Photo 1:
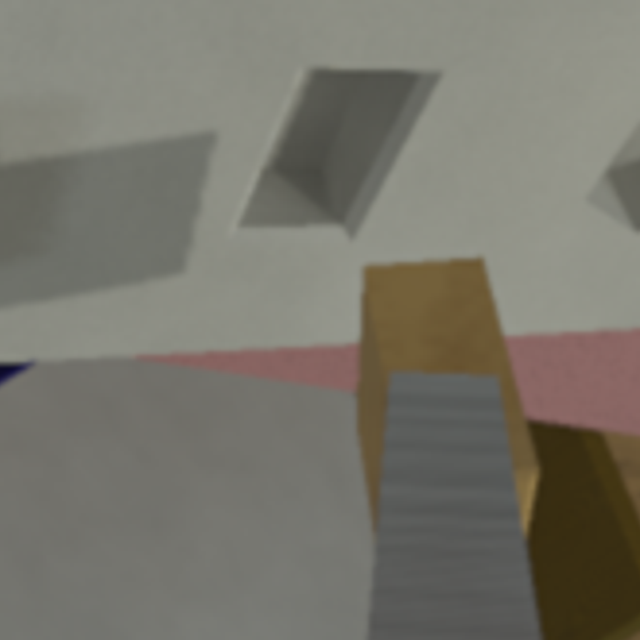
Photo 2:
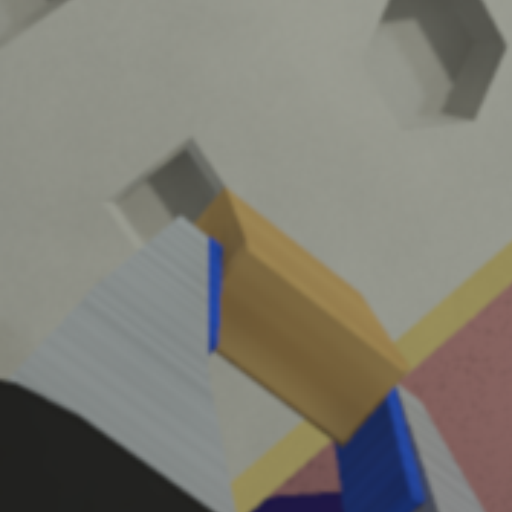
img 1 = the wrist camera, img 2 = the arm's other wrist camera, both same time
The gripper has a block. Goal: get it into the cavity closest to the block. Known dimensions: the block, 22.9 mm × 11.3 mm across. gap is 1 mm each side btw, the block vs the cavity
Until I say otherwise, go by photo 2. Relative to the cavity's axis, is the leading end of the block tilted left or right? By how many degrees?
right, 15°
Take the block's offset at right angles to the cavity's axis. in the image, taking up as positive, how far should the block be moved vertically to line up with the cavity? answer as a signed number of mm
-2 mm
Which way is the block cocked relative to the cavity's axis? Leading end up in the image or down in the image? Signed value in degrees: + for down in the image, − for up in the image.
-1
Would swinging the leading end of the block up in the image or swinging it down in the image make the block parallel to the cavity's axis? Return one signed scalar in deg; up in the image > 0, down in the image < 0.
-1
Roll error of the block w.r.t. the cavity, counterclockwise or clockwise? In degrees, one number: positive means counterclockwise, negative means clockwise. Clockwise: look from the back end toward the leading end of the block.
+17
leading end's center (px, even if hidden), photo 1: (414, 340)
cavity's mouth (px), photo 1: (328, 162)
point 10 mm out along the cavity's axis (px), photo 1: (355, 235)
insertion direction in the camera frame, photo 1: [-0.27, -0.84, 0.47]
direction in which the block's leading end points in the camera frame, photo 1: [-0.09, -0.76, 0.64]
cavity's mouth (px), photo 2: (198, 241)
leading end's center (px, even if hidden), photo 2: (265, 273)
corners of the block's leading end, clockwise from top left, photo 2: (225, 192), (353, 292), (304, 351), (175, 252)
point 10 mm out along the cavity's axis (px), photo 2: (221, 258)
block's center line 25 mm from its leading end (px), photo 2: (294, 342)
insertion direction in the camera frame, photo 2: [-0.37, -0.12, 0.92]
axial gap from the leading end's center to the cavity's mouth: 2.4 cm
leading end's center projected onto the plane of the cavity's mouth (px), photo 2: (203, 230)
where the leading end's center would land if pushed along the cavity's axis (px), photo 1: (344, 157)
